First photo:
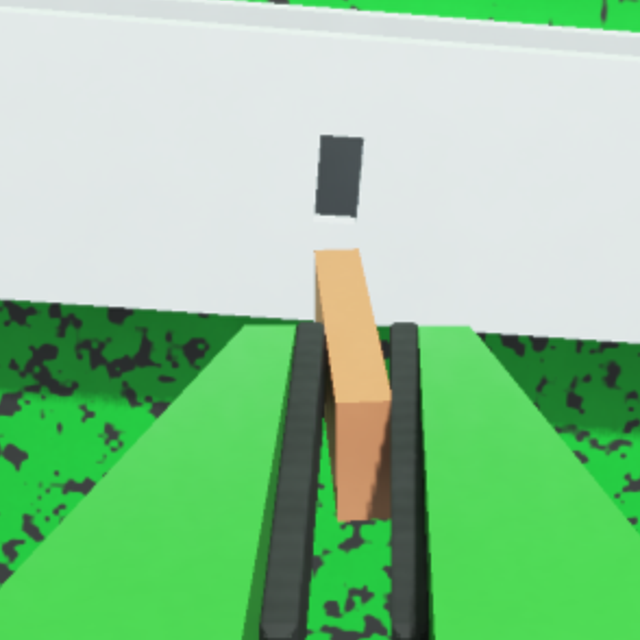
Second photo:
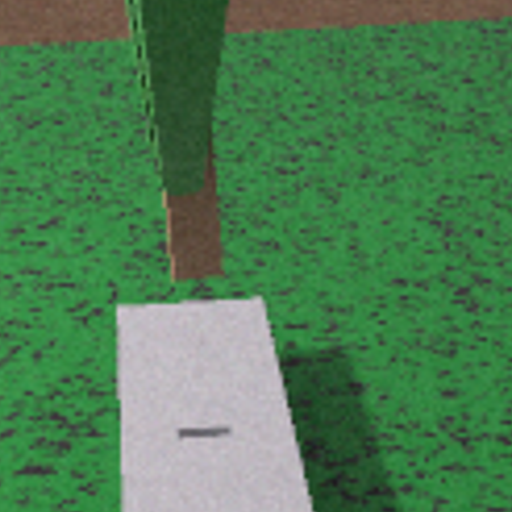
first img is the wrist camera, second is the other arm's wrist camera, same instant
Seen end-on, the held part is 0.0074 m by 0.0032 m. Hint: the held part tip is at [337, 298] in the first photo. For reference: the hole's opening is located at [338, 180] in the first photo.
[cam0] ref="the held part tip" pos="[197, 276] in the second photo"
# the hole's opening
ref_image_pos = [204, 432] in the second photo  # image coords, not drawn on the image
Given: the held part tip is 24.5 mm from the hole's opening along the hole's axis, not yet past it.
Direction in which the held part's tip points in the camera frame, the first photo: [-0.10, -0.27, 0.96]
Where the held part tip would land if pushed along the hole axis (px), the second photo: [205, 432]
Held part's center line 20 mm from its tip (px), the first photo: [358, 427]
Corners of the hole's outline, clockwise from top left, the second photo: [177, 429], [229, 426], [231, 435], [178, 438]

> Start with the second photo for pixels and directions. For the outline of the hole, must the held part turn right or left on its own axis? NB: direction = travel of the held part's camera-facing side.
Left

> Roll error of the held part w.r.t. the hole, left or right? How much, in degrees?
Right, 5 degrees

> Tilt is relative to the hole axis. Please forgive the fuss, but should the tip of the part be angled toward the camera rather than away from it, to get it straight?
No
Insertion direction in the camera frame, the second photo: [0.06, 0.93, 0.35]

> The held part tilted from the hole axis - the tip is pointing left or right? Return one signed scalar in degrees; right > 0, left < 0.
2
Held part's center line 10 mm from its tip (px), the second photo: [191, 209]
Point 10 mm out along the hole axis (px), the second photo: [201, 369]
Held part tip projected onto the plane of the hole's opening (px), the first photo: [338, 181]
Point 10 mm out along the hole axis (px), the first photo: [338, 222]
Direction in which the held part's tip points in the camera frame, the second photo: [0.09, 0.95, 0.29]

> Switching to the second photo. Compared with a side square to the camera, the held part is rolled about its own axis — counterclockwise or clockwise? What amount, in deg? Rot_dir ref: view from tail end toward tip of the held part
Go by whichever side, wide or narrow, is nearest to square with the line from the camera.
Unclear from this view: somewhere between 2 degrees clockwise and 36 degrees counterclockwise. A closer look or another angle would help.

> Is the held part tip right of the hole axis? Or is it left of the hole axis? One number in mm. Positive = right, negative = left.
0.1
